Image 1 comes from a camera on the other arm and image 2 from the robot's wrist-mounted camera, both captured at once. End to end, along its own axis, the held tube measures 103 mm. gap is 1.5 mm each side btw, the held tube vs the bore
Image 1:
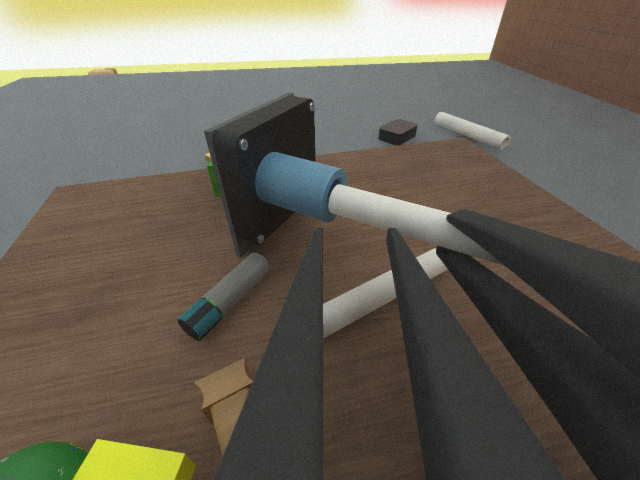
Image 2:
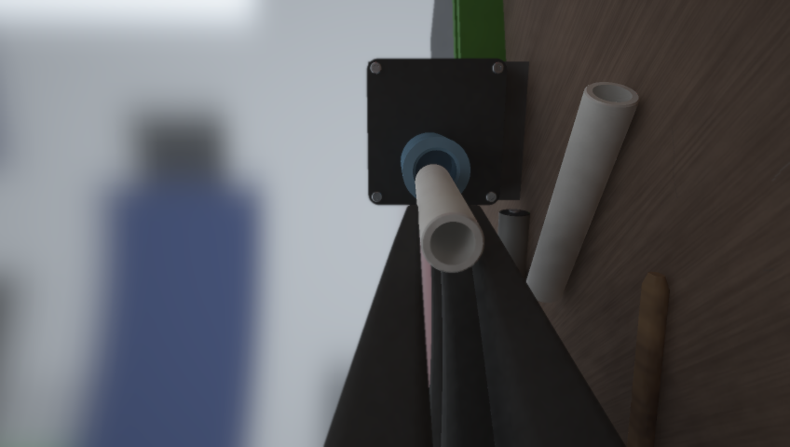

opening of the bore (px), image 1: [335, 196]
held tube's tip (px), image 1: [335, 198]
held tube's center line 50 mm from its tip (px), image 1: [418, 222]
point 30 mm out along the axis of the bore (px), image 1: [381, 209]
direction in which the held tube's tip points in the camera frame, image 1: [-0.86, -0.30, 0.41]
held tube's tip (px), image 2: [433, 182]
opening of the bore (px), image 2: [436, 171]
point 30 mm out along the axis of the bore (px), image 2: [442, 179]
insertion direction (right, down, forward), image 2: [0.00, -0.24, 0.97]
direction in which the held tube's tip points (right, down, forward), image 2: [0.03, -0.26, 0.97]
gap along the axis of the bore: 3 mm
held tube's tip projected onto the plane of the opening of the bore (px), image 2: [432, 181]
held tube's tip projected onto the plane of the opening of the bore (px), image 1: [331, 197]
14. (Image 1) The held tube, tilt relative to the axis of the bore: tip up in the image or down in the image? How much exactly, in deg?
down, 1°
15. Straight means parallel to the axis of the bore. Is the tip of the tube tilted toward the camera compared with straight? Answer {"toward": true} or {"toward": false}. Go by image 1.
{"toward": false}
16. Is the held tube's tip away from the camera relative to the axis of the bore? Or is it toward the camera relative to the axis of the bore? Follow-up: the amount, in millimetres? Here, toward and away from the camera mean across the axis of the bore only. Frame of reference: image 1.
toward, 5 mm
